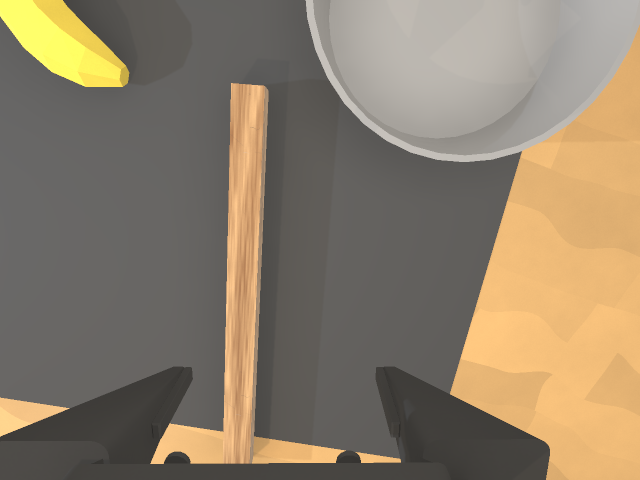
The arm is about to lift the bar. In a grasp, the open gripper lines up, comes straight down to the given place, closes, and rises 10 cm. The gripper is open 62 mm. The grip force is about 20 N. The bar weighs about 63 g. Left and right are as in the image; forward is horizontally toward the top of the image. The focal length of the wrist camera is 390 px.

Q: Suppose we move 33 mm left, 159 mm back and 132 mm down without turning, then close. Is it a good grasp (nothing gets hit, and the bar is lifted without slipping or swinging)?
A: Yes

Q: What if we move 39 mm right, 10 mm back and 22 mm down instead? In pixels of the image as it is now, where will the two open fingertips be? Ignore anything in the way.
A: (308, 364) and (463, 364)

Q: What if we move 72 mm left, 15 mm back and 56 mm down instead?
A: (80, 337) and (209, 337)

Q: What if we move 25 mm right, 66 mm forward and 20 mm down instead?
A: (268, 172) and (444, 173)

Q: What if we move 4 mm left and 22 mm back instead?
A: (185, 430) and (361, 429)

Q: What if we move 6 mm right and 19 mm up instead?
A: (192, 407) and (404, 407)

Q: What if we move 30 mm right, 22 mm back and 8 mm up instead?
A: (279, 446) and (465, 445)

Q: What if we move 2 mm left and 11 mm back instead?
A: (188, 400) and (367, 400)
